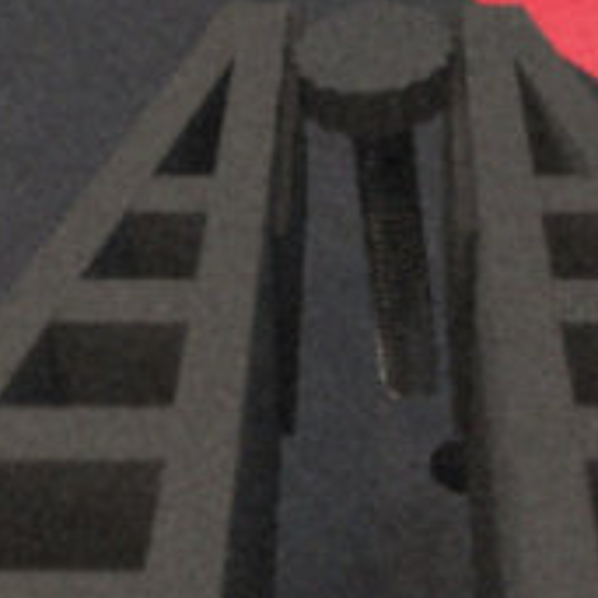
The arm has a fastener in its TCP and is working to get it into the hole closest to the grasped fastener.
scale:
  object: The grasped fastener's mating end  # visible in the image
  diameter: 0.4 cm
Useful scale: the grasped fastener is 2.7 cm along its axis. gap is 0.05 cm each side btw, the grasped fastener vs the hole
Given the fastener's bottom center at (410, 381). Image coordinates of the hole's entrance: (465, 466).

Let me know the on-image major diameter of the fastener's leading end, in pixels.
57 px
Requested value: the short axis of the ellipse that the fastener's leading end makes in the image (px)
41 px
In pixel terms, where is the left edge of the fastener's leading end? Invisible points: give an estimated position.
(381, 382)
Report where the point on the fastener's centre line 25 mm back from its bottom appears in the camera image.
(376, 76)
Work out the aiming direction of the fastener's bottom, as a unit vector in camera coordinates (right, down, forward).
[0.09, 0.84, 0.54]
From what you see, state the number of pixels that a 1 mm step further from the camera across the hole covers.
11.2
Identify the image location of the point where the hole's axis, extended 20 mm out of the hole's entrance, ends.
(475, 243)
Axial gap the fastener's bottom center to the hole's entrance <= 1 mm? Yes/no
no
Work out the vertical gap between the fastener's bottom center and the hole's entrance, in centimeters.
0.7 cm
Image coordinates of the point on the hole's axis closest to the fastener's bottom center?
(468, 397)
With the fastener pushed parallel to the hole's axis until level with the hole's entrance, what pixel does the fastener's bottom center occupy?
(409, 450)
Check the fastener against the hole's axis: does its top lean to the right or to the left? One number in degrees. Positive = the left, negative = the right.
+5
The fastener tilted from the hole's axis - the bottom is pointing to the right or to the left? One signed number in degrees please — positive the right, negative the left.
+5
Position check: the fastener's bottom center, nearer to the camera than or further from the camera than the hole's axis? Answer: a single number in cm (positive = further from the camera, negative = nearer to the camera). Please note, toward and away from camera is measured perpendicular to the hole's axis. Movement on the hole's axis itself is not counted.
+0.1
